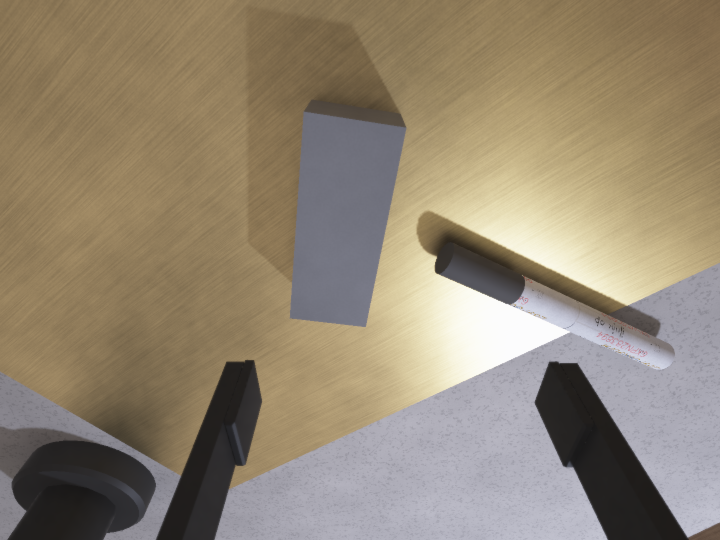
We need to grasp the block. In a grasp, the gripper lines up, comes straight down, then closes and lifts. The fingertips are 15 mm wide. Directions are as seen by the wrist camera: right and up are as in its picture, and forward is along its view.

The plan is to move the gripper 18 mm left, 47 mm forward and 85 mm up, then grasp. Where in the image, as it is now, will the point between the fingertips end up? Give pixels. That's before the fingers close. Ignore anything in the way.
(337, 116)

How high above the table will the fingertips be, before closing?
12 mm

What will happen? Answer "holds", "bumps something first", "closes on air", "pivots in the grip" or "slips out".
holds
